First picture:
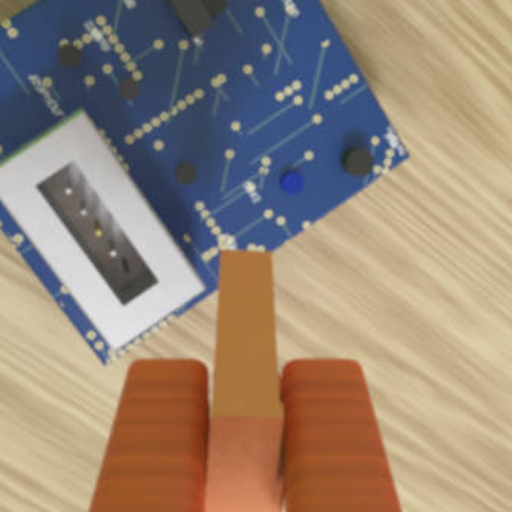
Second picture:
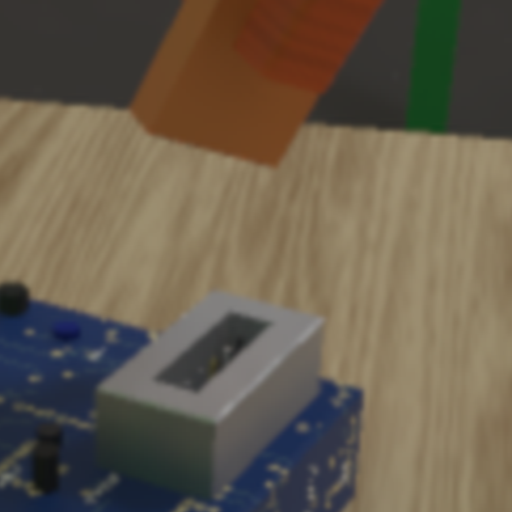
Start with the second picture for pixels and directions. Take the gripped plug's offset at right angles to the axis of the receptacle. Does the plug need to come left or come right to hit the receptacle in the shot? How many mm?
Right, 2.9 mm
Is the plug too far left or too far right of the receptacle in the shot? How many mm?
Left, 2.9 mm
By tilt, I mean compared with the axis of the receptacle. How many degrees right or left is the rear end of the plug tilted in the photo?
25.1° right.
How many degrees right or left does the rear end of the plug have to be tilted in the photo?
25.1° left.
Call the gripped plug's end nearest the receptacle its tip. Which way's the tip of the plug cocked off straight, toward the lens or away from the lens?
Toward
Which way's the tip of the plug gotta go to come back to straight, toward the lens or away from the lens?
Away
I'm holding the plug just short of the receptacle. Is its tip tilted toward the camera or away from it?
Toward the camera.
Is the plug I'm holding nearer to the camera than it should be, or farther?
It's farther than it should be.
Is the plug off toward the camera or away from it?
away
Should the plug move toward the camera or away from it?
toward
